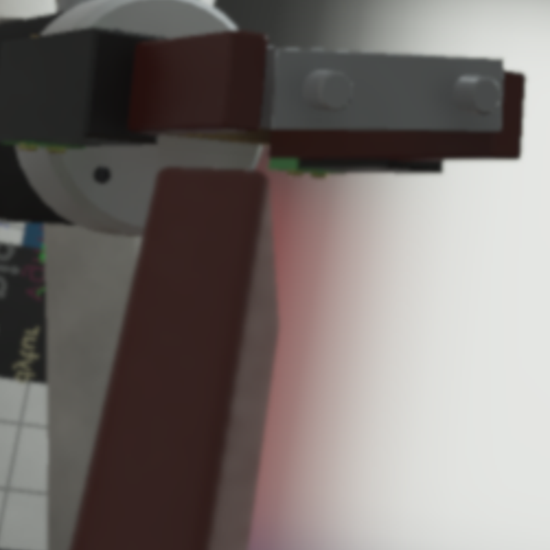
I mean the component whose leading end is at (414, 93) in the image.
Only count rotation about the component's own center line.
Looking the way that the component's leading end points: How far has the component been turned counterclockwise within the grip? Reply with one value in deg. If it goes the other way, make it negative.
-5

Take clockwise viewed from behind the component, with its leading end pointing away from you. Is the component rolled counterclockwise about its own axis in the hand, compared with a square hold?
no

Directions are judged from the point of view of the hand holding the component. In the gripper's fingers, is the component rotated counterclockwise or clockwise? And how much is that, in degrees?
5° clockwise
